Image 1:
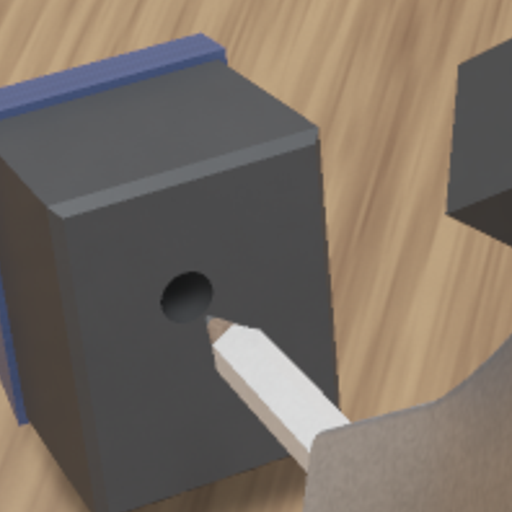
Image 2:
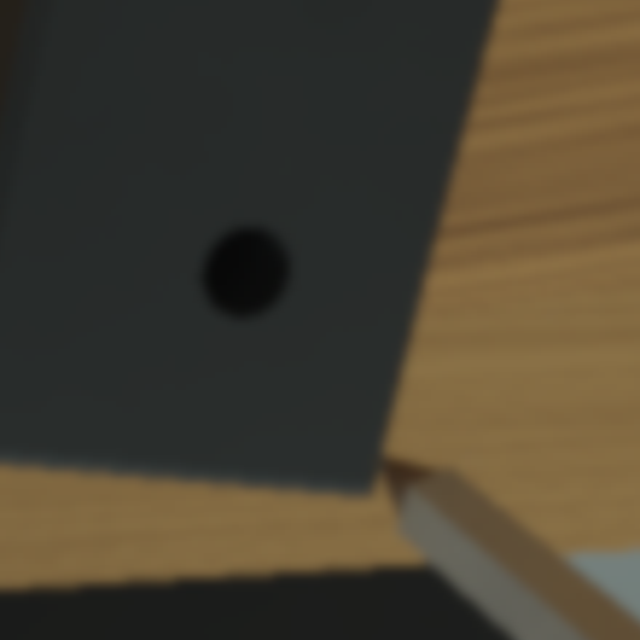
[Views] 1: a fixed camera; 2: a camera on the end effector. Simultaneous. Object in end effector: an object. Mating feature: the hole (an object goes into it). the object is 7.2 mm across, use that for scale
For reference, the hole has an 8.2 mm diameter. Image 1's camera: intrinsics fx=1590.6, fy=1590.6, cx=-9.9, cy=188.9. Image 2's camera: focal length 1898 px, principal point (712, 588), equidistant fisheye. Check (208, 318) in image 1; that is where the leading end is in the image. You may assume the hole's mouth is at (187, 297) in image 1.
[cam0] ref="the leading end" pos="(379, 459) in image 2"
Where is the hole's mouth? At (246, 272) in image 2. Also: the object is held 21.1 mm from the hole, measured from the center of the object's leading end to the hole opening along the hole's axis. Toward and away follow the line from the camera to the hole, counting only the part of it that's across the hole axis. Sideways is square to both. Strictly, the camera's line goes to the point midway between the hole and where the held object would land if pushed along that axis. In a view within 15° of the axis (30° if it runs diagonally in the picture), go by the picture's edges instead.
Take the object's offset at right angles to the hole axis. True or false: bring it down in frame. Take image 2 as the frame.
False
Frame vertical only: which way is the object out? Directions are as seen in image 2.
Toward the bottom
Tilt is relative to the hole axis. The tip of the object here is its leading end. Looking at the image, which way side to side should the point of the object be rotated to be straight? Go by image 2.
Right
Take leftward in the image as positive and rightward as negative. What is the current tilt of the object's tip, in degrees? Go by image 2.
2°
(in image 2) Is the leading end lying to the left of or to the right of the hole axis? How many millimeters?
2.3 mm right
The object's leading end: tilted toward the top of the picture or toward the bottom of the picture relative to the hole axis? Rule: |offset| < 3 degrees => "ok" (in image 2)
Up
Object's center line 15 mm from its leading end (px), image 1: (254, 368)
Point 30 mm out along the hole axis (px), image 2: (390, 372)
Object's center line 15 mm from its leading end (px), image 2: (471, 538)
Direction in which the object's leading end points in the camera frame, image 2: [-0.58, -0.43, 0.69]
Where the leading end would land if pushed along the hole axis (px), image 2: (281, 382)
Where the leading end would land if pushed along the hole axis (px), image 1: (143, 252)
